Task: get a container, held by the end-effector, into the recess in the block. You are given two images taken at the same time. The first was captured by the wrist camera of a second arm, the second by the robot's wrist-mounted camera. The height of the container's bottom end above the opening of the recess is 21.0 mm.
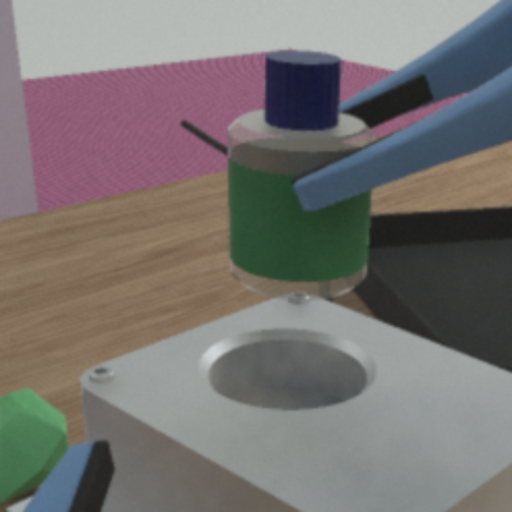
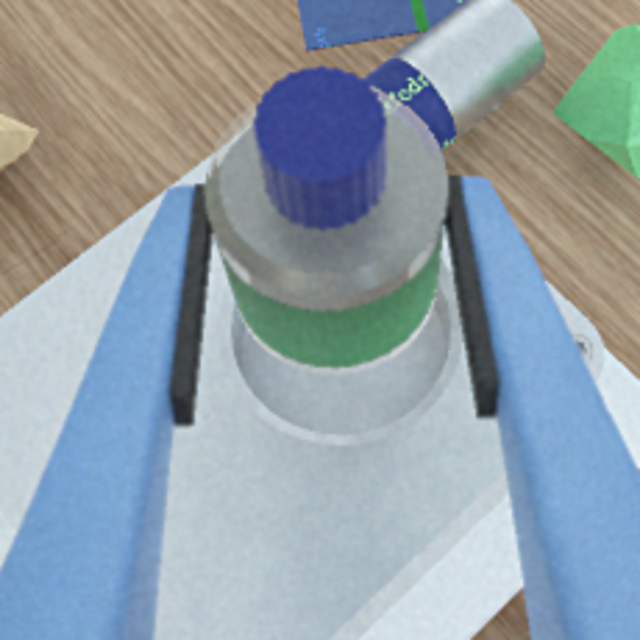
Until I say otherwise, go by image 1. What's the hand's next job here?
It's lined up and straight, so slide it straight in.
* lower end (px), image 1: [298, 277]
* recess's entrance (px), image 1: [288, 366]
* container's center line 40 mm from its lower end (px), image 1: [302, 80]
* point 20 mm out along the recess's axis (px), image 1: [289, 282]
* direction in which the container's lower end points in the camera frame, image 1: [-0.05, 0.86, 0.51]
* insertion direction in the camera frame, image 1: [-0.05, 0.86, 0.51]
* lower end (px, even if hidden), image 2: [335, 281]
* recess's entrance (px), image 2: [340, 321]
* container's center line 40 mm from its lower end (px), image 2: [321, 141]
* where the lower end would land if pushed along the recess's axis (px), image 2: [340, 332]
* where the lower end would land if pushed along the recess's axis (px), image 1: [296, 365]
